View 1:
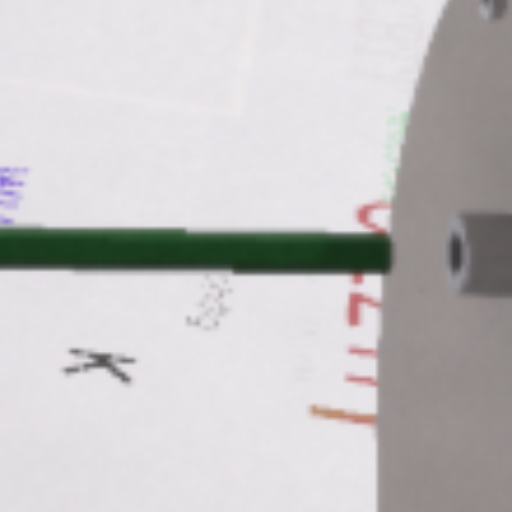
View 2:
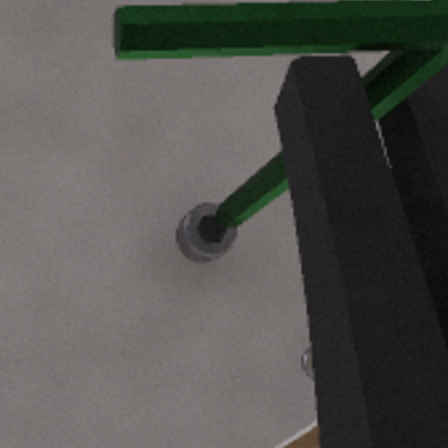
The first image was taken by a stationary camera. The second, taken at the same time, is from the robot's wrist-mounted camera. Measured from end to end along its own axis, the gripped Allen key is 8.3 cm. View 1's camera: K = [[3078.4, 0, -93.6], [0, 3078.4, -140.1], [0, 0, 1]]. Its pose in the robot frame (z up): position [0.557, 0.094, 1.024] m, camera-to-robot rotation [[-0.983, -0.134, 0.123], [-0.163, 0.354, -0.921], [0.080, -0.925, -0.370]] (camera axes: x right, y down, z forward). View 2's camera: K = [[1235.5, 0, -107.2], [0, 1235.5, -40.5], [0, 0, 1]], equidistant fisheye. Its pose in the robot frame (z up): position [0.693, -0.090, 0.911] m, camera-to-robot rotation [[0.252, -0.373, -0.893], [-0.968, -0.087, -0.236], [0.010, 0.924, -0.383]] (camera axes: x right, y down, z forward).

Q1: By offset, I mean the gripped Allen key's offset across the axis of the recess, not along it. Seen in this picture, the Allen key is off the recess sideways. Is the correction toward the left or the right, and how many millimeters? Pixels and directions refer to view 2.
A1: Toward the left, 1 mm

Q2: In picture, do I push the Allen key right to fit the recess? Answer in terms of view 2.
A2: No

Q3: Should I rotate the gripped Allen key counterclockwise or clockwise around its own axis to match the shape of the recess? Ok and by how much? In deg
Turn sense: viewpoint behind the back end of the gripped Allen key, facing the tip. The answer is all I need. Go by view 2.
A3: 0 degrees

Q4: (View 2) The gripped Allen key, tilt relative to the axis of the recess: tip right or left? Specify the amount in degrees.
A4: Right, 1 degree

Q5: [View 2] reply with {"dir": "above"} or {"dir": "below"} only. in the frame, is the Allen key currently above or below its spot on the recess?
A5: {"dir": "above"}

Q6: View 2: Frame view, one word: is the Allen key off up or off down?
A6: up

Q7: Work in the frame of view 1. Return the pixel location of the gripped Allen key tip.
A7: (389, 254)

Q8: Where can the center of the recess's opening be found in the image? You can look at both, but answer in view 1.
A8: (455, 253)

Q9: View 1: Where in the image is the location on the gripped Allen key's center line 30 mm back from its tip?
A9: (88, 249)

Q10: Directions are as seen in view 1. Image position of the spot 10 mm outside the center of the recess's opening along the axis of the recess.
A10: (355, 251)

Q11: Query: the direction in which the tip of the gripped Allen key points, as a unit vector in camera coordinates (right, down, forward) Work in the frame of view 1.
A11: [0.99, 0.03, 0.13]

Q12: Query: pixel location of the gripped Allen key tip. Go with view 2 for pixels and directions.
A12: (228, 216)

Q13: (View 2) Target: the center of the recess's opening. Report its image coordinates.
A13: (211, 229)

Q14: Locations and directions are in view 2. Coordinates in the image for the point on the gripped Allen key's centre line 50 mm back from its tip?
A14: (339, 124)

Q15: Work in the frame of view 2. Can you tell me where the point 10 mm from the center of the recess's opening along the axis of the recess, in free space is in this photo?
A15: (228, 216)

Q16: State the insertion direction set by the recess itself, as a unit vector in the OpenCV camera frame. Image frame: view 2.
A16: [0.01, 0.38, 0.92]

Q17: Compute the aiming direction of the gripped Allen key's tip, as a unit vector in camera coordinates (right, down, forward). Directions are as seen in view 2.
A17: [0.02, 0.38, 0.92]

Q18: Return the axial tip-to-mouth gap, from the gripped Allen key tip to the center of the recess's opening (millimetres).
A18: 6 mm

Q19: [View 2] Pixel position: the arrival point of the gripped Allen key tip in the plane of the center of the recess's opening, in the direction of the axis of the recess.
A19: (217, 224)

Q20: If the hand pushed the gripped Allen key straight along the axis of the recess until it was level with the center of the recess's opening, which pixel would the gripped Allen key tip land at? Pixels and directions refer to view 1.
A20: (452, 255)
